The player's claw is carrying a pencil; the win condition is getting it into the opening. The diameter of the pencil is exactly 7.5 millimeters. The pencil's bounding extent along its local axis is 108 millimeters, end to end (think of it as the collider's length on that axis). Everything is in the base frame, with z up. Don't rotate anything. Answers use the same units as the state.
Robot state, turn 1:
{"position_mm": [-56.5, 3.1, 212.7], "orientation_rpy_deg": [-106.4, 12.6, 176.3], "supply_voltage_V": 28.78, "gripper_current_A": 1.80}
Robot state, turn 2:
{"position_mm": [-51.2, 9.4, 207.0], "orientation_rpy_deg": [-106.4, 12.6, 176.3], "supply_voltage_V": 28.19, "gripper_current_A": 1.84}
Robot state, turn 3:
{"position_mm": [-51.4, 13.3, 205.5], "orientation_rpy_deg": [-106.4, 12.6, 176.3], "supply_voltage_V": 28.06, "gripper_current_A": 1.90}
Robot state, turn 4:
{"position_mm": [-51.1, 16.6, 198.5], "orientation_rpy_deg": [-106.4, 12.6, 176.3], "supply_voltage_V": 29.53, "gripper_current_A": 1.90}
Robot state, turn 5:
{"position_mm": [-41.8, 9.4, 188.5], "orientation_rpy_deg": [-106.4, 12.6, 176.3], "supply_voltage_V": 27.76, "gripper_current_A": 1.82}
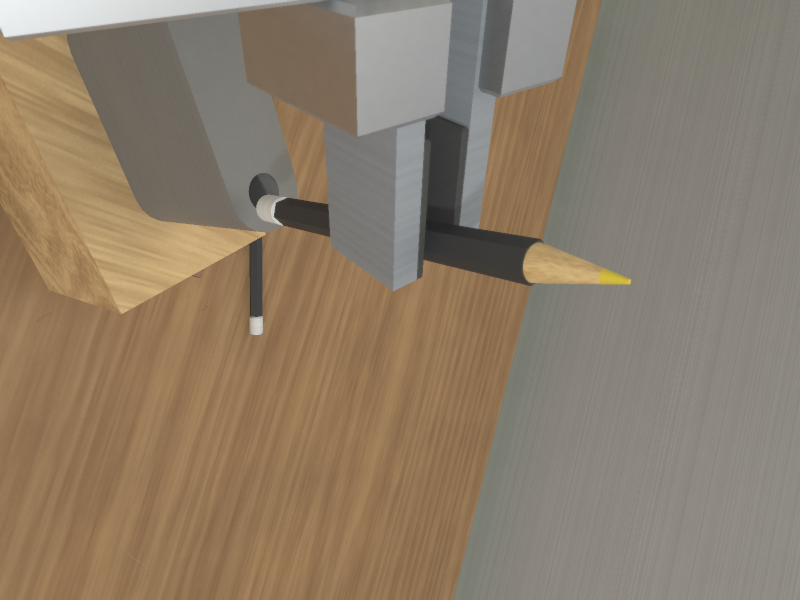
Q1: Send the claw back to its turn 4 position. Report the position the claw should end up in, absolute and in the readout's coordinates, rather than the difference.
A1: [-51.1, 16.6, 198.5]
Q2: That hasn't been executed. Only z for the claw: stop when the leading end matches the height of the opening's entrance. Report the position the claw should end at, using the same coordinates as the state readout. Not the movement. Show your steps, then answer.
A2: Now at [-41.8, 9.4, 188.5]
Move by [0.0, 0.0, -10.9]
x: -41.8 + 0.0 = -41.8
y: 9.4 + 0.0 = 9.4
z: 188.5 - 10.9 = 177.6
Final answer: [-41.8, 9.4, 177.6]
